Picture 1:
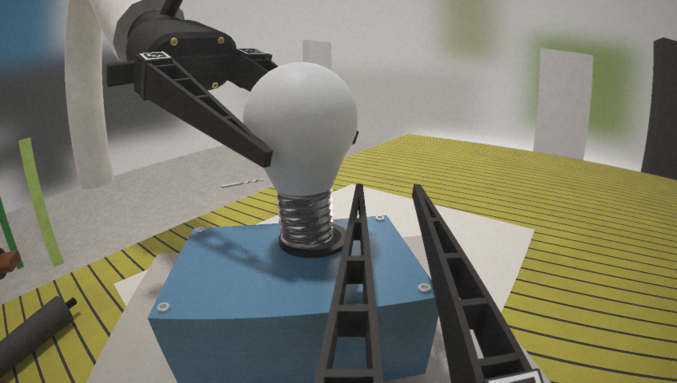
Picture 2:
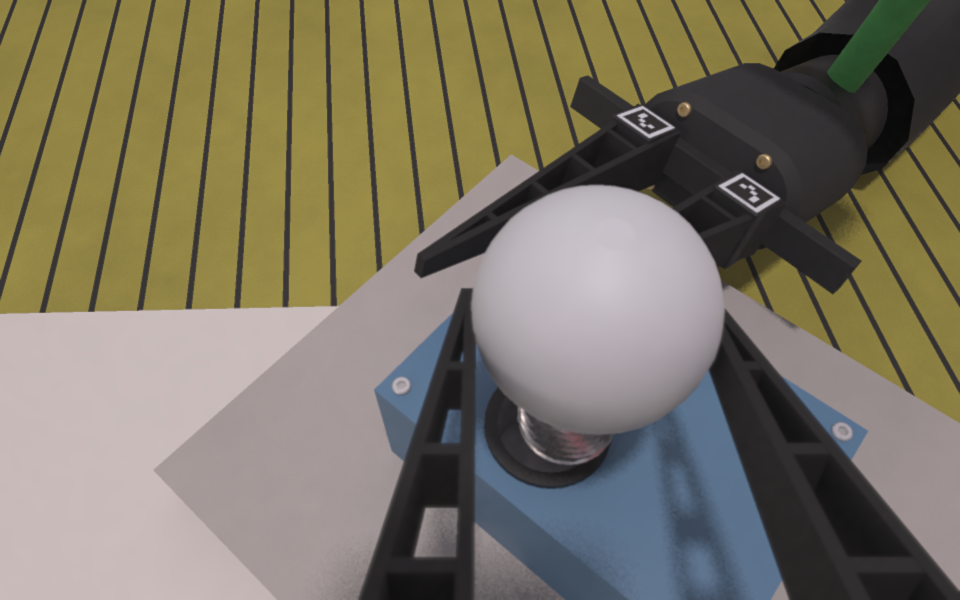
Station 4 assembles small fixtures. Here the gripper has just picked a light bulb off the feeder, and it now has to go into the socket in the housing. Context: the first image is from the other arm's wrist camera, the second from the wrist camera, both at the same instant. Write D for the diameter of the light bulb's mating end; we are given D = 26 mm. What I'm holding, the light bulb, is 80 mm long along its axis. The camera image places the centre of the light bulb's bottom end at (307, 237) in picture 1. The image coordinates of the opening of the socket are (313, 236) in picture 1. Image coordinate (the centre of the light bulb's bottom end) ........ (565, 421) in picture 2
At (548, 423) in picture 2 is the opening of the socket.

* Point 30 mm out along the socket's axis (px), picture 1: (310, 177)
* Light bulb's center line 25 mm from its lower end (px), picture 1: (303, 187)
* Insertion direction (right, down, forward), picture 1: [0.01, 0.94, 0.34]
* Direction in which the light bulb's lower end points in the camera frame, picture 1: [0.02, 0.94, 0.33]
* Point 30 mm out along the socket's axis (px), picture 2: (559, 371)
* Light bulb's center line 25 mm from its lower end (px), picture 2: (576, 379)
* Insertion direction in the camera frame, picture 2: [0.00, 0.55, 0.84]
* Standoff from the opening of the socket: 0.0012 m
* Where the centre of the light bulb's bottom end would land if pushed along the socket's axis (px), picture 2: (564, 422)
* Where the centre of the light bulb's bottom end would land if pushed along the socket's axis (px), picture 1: (307, 239)
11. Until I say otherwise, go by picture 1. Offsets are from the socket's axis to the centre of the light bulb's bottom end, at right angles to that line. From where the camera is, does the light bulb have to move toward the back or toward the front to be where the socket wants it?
back
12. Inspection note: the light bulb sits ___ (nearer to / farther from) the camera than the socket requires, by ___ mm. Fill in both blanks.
Nearer to, 3.0 mm
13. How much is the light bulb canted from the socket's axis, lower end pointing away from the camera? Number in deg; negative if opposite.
0
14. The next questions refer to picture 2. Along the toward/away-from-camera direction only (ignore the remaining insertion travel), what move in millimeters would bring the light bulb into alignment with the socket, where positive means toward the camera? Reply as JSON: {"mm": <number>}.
{"mm": 1.2}
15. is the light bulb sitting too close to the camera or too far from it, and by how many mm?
too far from the camera, 1.2 mm
